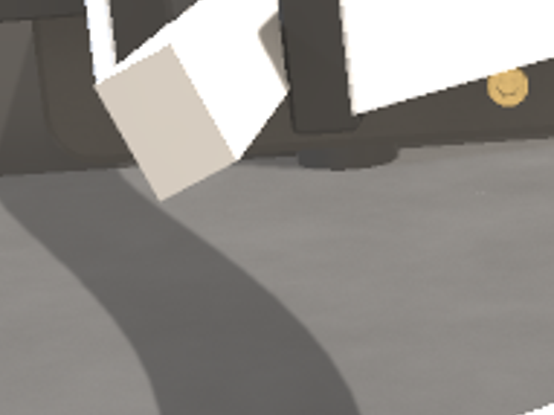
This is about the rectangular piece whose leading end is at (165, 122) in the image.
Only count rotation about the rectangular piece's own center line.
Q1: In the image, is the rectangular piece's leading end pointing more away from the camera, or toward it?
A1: Toward

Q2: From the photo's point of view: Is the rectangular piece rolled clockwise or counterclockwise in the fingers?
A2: Counterclockwise

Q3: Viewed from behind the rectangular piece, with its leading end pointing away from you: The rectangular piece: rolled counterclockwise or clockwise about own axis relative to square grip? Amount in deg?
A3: 23.6 deg clockwise

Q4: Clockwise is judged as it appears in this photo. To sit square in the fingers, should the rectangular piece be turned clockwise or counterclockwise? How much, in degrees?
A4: 23.6 deg clockwise
